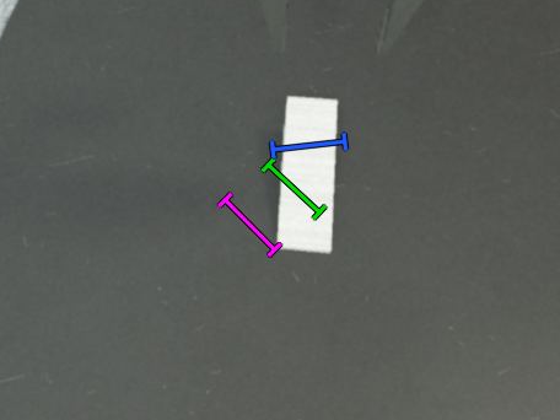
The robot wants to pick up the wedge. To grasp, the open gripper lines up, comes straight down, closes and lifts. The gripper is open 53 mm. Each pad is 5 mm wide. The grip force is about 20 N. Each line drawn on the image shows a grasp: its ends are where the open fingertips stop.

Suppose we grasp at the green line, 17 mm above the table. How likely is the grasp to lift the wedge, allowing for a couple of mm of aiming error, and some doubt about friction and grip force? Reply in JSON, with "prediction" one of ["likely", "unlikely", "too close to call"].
{"prediction": "unlikely"}
